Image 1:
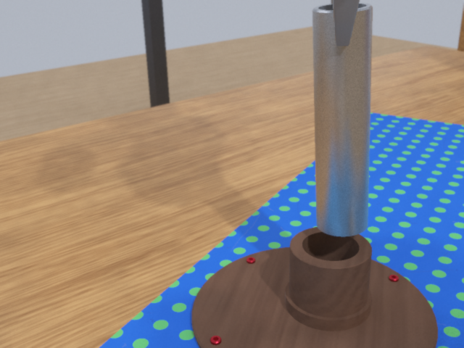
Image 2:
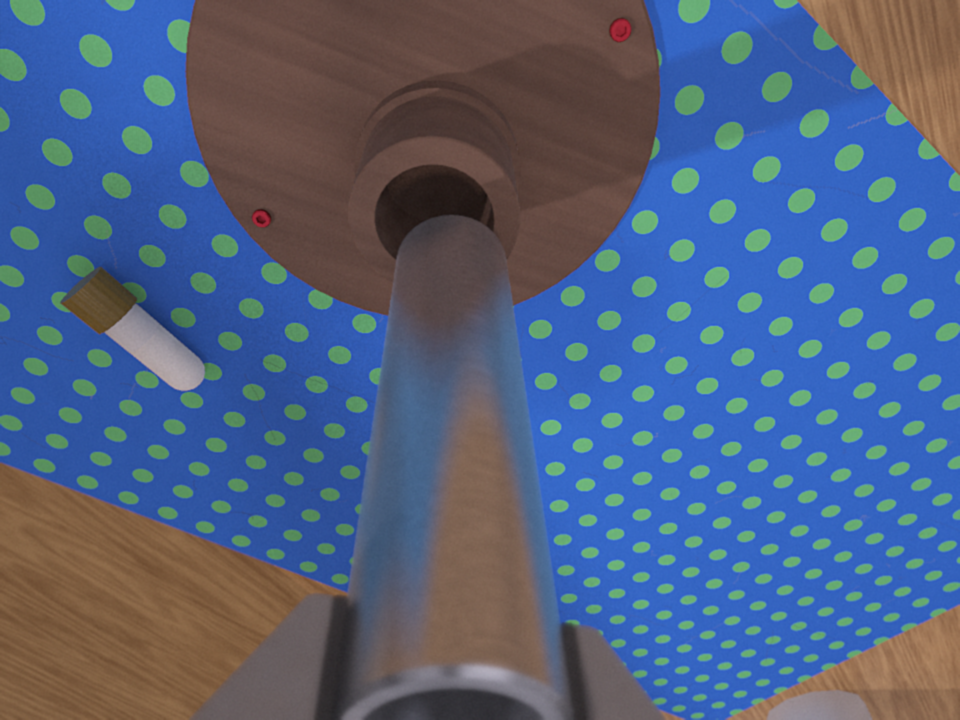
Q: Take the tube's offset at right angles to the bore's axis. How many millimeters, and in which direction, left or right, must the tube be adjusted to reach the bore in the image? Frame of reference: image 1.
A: 5.0 mm, left
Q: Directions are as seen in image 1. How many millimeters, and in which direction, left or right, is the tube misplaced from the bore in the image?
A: 5.0 mm, right
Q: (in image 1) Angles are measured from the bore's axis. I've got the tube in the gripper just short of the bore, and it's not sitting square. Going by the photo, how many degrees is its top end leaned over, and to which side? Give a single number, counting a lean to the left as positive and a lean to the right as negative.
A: 3°
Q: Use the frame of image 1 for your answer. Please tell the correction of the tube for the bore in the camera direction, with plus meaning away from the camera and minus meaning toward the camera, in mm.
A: -5.8 mm
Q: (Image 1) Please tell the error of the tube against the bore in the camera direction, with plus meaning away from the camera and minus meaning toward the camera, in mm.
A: +5.8 mm
